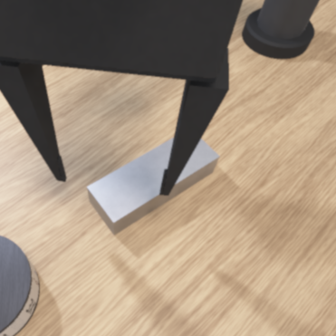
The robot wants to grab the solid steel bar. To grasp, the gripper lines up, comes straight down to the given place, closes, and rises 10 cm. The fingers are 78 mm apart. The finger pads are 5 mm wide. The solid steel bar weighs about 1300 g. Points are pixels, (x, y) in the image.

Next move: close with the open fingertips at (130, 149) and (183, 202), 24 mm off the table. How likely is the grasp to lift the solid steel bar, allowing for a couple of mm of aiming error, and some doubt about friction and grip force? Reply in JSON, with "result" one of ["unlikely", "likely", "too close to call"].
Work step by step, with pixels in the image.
Way in: clear.
The fingers overlap it by 6 mm from their tips.
Width at the pads: 44 mm
Once gripped, the pads press on it head-on.
Weight: about 1300 g
Center of mass: (153, 179), 1 mm horizontally from the middle of where it's gripped
The pads can hold that.
Answer: {"result": "likely"}
